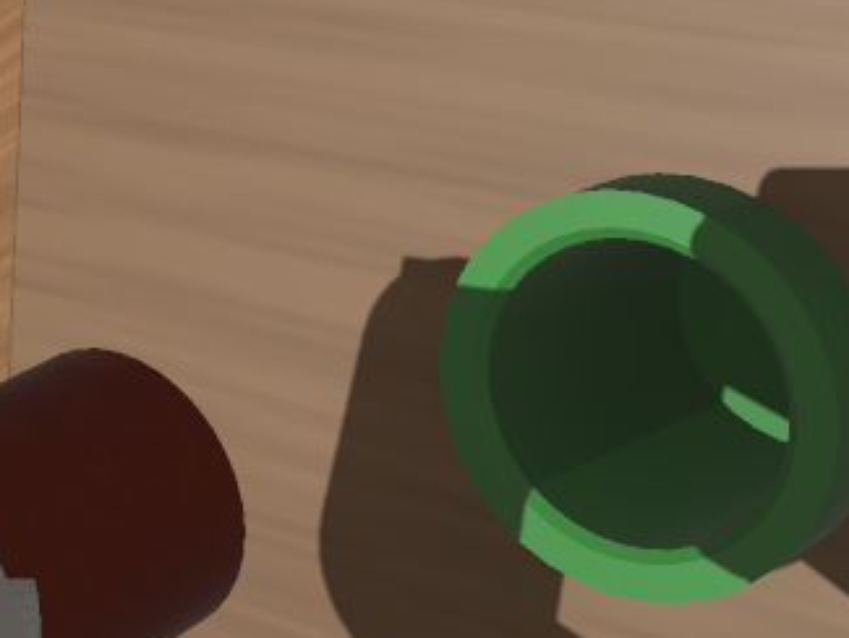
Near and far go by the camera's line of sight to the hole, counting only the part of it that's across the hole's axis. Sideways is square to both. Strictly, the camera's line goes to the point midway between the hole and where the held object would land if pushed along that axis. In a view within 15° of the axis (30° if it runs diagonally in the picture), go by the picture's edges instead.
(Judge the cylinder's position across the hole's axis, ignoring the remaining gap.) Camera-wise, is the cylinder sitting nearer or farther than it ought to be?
farther

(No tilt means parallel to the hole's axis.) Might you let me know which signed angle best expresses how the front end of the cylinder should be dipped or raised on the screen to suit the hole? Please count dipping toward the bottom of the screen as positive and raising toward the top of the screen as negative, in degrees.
+6°

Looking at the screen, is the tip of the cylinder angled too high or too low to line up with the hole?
Too high

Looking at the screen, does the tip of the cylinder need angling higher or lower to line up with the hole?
Lower

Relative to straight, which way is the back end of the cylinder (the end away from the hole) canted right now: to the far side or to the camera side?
Far side

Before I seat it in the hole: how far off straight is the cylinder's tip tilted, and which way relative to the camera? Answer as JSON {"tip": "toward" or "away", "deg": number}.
{"tip": "toward", "deg": 5}

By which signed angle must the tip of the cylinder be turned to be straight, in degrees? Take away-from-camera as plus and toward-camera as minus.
+5°

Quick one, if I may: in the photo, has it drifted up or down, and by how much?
Up, 6.9 mm

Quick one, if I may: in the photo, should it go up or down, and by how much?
Down, 6.9 mm
